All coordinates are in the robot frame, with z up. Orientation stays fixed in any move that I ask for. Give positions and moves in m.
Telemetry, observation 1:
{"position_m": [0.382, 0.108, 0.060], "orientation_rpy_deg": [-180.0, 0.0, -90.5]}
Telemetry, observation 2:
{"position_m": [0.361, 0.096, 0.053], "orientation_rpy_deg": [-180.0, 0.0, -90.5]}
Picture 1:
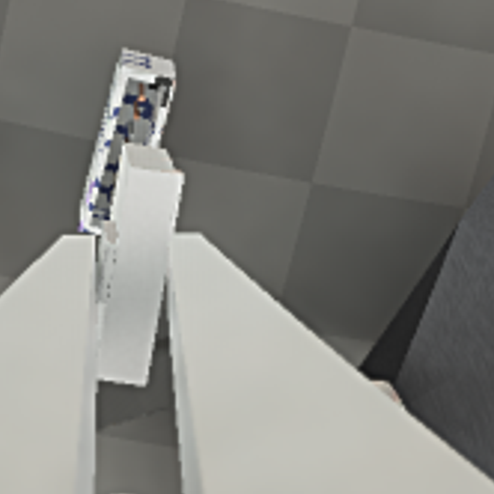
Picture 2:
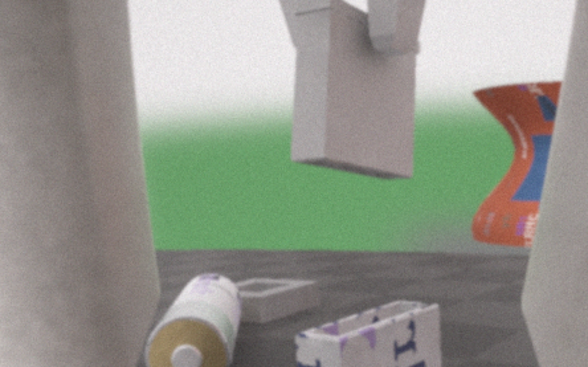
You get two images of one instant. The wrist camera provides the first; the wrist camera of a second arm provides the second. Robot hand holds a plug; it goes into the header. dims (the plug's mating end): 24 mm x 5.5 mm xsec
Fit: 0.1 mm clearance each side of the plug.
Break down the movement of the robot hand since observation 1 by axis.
[-0.021, -0.012, -0.007]

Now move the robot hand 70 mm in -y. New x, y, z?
[0.361, 0.026, 0.053]
